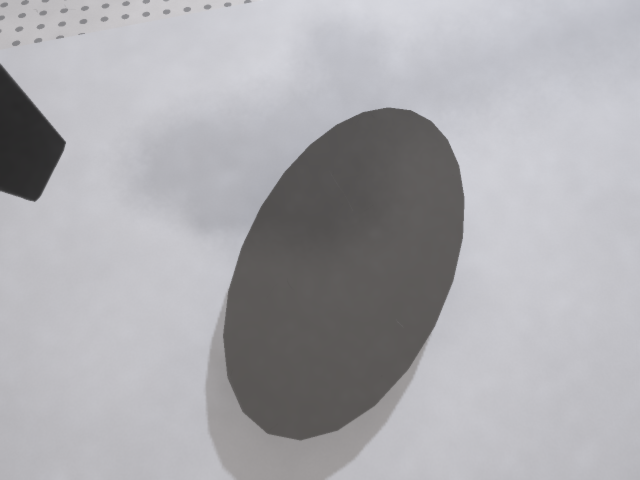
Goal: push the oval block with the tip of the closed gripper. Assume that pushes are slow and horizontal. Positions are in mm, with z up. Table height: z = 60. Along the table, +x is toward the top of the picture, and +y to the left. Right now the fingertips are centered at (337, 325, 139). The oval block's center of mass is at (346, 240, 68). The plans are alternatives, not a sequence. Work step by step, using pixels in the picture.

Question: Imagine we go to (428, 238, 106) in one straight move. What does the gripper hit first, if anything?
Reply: Path of the gripper's tip: (43, 170) to (355, 40)
Height above the table: 79 mm to 46 mm
Nothing is in the way.
Answer: Nothing

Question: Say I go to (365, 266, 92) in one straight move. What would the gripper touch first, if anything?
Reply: Path of the gripper's tip: (43, 170) to (286, 181)
Height above the table: 79 mm to 32 mm
Nothing is in the way.
Answer: Nothing

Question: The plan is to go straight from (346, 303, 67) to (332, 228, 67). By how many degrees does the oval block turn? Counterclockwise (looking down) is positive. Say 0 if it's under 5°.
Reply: Center of mass: (351, 250)
Path: (202, 250) to (379, 281)
Looking along the push, its line passes 11 mm right of the center of mass.
Pushing on the right turns it counterclockwise.
Answer: 18
